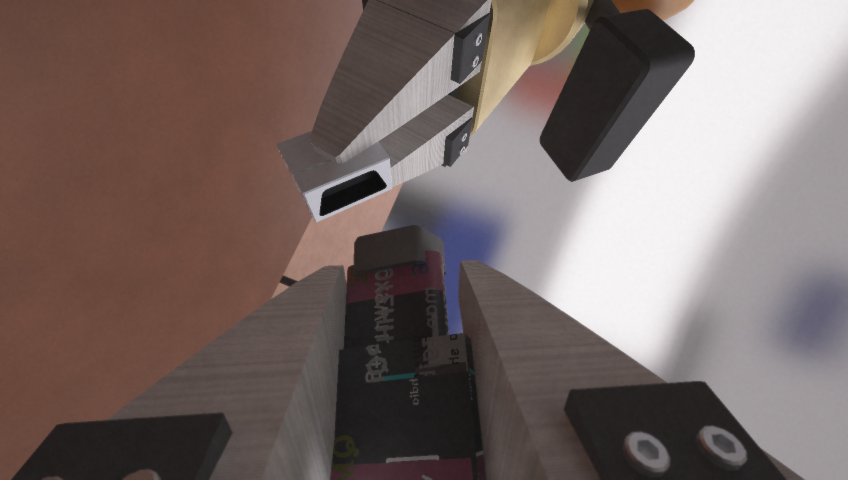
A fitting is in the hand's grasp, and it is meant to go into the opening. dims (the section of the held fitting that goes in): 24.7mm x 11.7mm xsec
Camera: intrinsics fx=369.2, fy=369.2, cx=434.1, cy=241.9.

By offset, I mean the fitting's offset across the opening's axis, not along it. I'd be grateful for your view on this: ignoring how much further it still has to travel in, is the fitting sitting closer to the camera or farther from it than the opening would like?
closer
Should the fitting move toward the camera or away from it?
away
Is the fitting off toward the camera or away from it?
toward
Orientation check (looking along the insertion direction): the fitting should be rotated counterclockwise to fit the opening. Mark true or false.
False
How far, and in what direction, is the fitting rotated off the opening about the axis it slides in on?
20 degrees counterclockwise
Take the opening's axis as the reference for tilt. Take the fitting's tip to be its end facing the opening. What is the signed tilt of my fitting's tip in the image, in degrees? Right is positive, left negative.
27°
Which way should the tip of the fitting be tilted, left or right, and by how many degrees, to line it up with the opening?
Left, 27 degrees
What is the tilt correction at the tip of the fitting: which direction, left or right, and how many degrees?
Left, 27°
